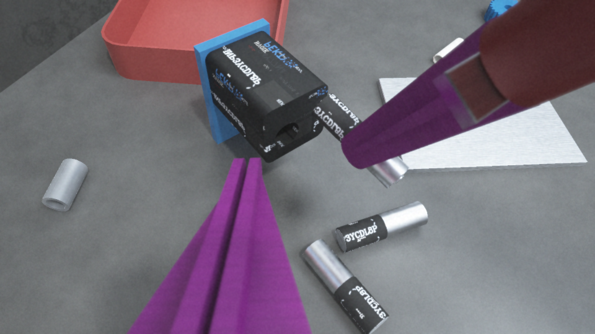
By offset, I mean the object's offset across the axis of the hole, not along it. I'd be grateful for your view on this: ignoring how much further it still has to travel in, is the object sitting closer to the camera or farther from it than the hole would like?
closer
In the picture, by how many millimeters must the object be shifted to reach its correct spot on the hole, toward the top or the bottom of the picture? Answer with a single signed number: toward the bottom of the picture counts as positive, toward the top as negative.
+30.1 mm
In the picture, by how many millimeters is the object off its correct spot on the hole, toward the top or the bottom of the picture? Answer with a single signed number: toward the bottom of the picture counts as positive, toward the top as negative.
-30.1 mm
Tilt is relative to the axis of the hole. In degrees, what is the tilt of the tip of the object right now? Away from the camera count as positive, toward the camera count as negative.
-18°
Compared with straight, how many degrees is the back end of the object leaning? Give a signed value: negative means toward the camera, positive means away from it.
+18°
